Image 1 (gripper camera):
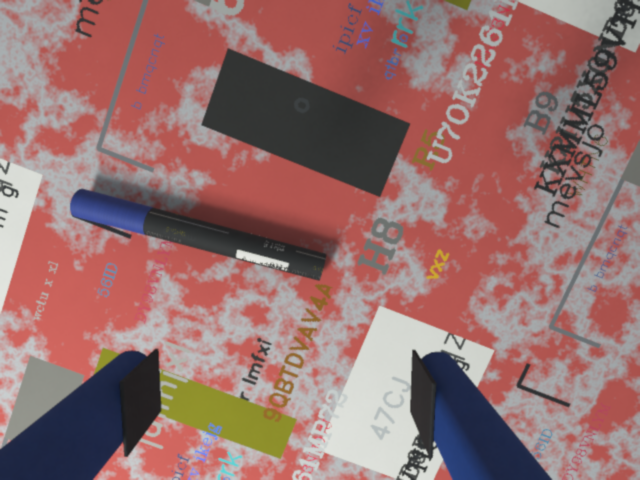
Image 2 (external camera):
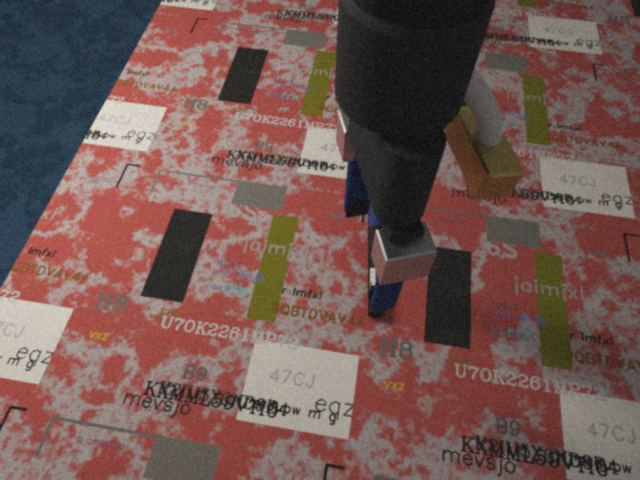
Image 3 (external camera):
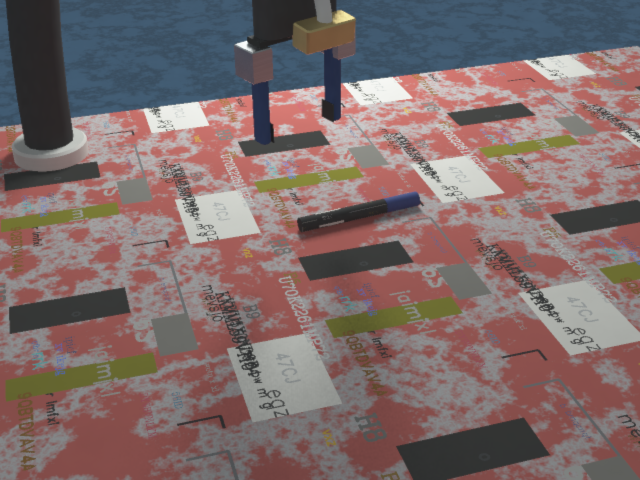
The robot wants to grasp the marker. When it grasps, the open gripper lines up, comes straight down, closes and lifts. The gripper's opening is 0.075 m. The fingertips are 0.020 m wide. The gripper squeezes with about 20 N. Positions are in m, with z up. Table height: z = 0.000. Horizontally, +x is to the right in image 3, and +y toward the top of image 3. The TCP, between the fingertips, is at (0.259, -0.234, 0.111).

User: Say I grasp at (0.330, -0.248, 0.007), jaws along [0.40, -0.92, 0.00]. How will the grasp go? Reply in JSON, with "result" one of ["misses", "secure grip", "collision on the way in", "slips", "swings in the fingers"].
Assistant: {"result": "secure grip"}
